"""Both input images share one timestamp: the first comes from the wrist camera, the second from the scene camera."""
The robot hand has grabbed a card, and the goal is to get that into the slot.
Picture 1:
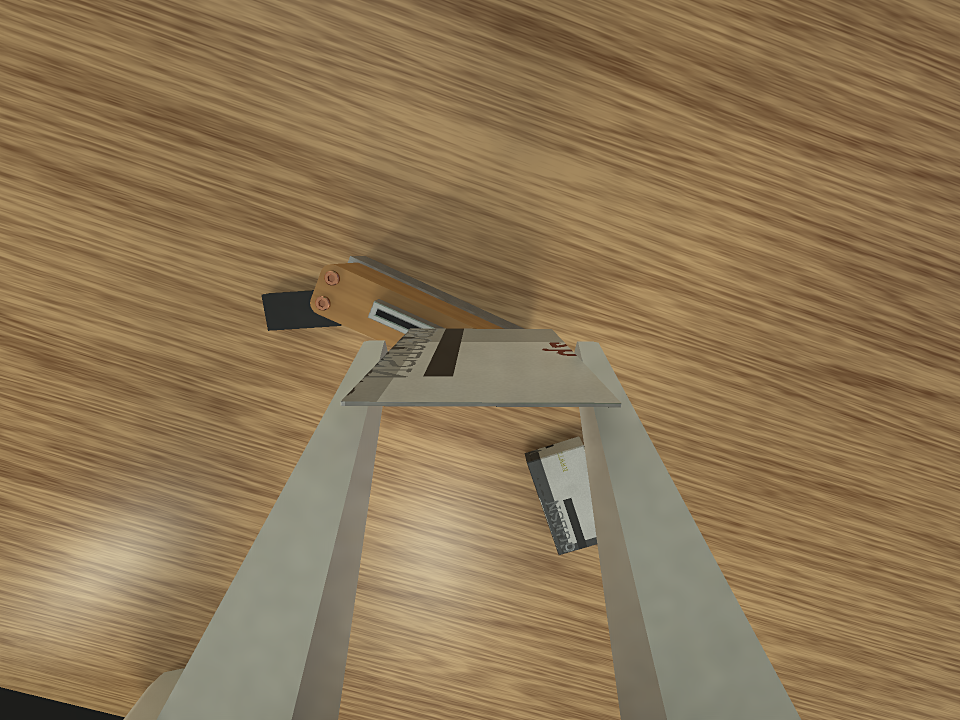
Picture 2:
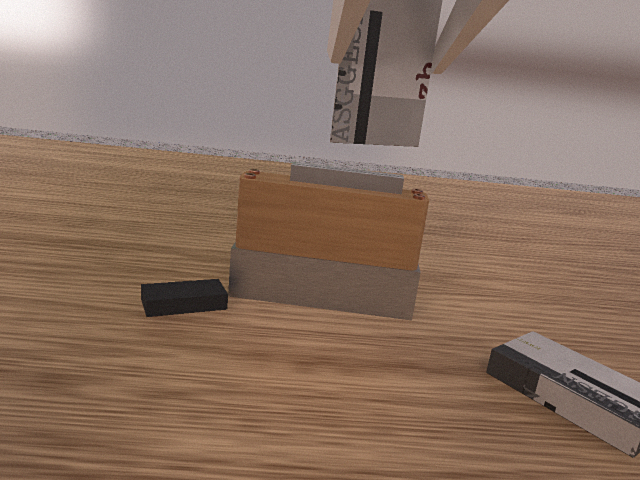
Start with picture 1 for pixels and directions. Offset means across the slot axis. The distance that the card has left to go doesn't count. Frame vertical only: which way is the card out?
Toward the top
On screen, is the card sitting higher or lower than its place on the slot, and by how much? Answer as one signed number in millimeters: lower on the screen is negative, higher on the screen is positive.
+6.4 mm
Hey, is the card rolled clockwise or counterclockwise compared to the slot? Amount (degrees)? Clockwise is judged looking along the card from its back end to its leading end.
24.3 degrees counterclockwise
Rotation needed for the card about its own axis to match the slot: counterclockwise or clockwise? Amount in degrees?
24.3 degrees clockwise
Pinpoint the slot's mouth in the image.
(438, 339)
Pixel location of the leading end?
(481, 329)
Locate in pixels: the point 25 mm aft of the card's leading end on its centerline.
(481, 342)
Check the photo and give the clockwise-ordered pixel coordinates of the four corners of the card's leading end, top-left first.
(414, 328), (548, 328), (548, 331), (414, 330)
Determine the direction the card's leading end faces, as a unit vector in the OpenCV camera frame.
[0.00, -0.23, 0.97]
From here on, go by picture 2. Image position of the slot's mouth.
(347, 169)
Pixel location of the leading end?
(375, 144)
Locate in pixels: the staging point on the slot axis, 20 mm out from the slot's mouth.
(352, 132)
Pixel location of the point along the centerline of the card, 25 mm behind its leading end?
(381, 98)
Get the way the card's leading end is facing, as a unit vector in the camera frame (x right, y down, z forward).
[-0.11, 0.94, 0.32]
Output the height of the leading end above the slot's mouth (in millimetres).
13.0
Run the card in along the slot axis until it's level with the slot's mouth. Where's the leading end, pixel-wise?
(372, 167)
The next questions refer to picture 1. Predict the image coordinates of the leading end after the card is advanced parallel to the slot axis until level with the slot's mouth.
(481, 324)
